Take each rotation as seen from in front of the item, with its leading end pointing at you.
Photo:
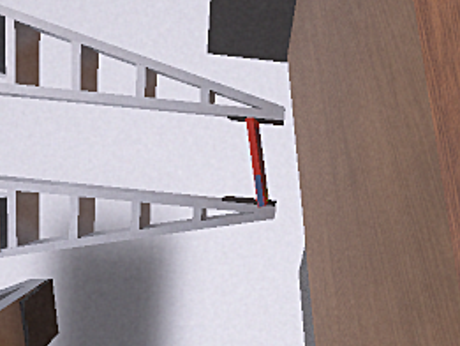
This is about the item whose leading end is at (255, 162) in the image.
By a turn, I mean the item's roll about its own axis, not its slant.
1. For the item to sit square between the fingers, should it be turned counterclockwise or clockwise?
Clockwise
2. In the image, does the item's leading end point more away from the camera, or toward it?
Toward
